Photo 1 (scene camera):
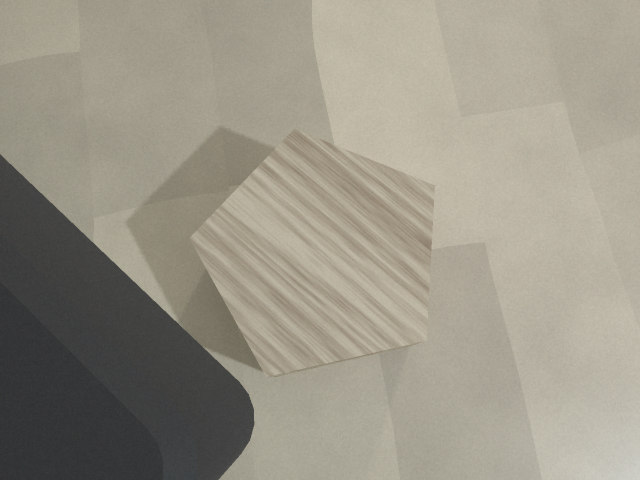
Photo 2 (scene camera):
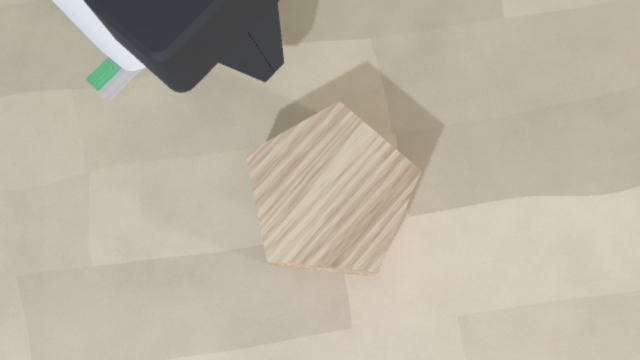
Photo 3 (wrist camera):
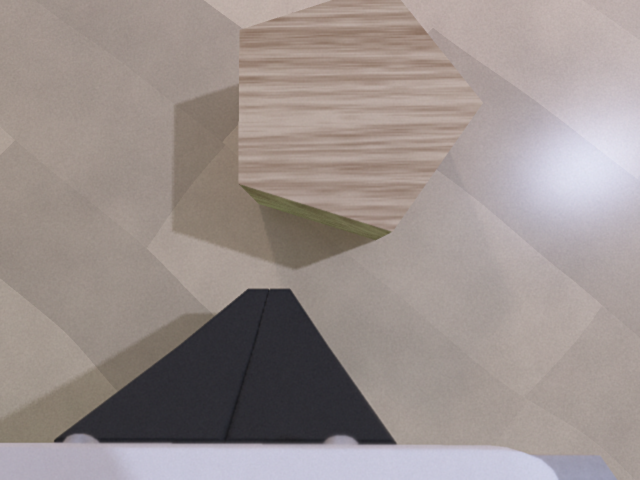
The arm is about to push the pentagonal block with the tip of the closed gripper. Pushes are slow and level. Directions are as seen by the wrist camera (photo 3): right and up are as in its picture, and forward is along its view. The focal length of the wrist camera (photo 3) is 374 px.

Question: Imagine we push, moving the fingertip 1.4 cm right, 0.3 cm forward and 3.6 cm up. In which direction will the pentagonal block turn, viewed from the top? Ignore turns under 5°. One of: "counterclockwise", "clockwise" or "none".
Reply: none

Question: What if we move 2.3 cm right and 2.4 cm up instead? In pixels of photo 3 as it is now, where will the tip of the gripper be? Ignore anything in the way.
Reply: [351, 209]
